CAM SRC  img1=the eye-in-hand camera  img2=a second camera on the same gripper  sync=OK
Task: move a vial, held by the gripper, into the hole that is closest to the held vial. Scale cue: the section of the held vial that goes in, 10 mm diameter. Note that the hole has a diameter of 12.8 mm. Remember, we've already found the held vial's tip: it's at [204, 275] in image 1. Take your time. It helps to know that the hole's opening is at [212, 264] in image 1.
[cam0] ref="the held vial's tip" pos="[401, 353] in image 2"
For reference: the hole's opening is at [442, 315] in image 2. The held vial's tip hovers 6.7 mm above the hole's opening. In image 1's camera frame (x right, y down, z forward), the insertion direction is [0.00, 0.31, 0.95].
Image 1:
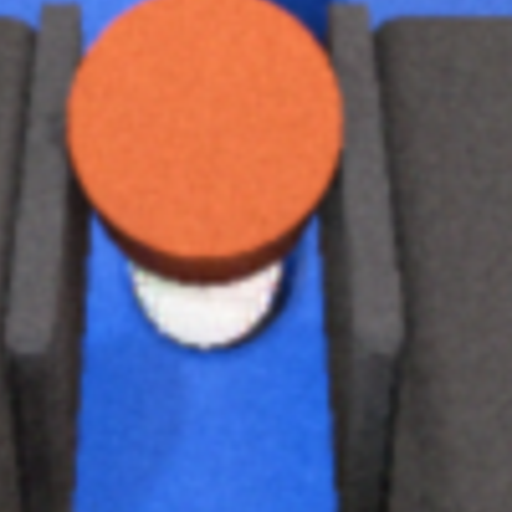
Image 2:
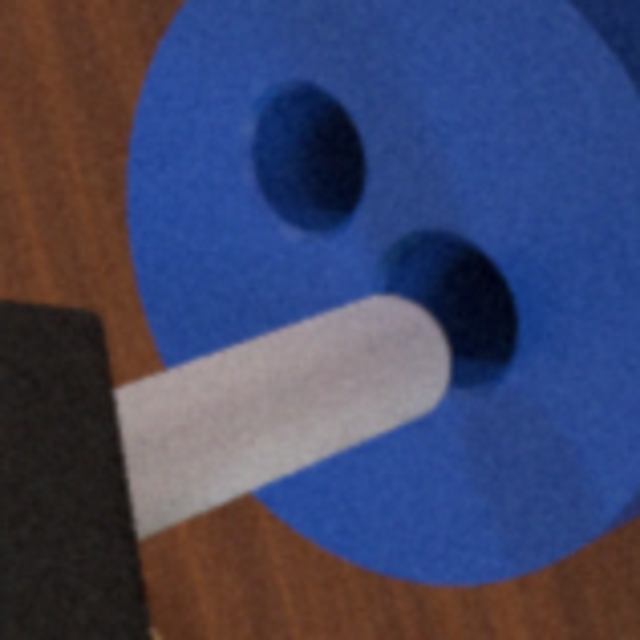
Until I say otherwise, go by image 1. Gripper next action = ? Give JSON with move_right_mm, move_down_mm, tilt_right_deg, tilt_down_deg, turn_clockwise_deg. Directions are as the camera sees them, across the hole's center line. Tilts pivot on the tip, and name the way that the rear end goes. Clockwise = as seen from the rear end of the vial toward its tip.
{"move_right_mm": 0.6, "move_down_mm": -1.6, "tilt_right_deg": 0, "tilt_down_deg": 0, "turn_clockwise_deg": 0}
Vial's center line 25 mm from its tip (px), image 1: [204, 224]
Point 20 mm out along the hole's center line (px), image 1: [213, 226]
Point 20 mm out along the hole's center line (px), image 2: [271, 381]
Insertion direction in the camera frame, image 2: [0.81, -0.25, 0.53]
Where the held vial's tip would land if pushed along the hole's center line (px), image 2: [455, 332]
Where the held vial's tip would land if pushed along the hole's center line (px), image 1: [204, 286]
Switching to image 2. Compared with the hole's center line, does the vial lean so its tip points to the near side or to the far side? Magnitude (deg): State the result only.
0°
